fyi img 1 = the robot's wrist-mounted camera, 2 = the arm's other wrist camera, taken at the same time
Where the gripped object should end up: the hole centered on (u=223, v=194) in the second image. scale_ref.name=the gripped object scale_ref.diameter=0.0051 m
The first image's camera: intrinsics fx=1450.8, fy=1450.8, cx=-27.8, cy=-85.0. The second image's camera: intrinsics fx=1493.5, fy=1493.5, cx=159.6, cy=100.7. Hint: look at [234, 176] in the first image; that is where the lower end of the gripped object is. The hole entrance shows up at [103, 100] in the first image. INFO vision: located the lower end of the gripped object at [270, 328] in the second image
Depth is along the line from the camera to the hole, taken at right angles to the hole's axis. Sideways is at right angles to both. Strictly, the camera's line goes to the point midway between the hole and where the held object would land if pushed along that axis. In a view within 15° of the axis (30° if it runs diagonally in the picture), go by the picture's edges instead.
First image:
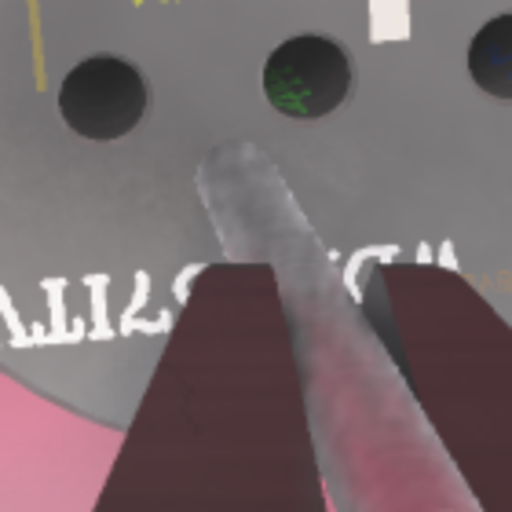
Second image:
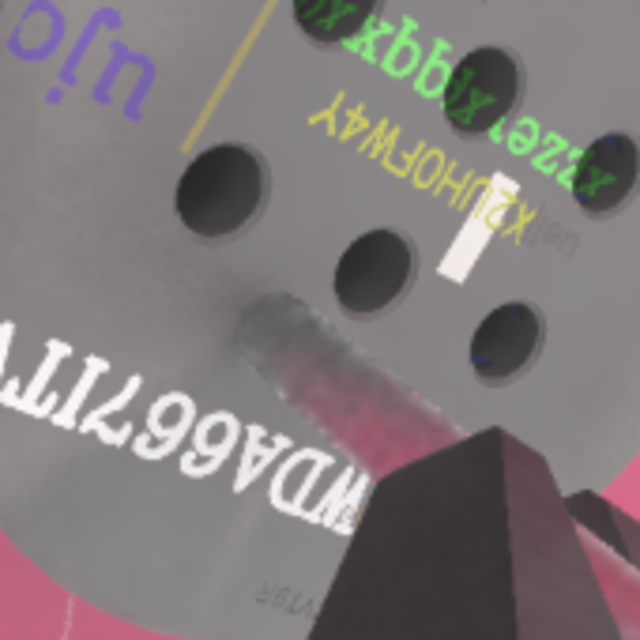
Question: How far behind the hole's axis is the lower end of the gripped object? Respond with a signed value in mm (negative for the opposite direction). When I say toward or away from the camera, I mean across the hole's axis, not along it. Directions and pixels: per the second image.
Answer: 8.9

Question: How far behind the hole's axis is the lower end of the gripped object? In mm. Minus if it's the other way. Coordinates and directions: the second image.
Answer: 8.9

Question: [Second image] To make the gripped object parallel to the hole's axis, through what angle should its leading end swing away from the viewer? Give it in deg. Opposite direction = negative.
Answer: 0
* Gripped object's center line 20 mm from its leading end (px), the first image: [304, 312]
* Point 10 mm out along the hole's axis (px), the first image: [118, 151]
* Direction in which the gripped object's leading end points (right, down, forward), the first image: [0.00, -0.17, 0.99]
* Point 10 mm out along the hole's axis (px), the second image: [312, 261]
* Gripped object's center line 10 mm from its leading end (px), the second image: [359, 406]
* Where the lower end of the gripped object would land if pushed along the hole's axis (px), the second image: [269, 327]
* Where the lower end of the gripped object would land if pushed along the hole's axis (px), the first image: [234, 175]
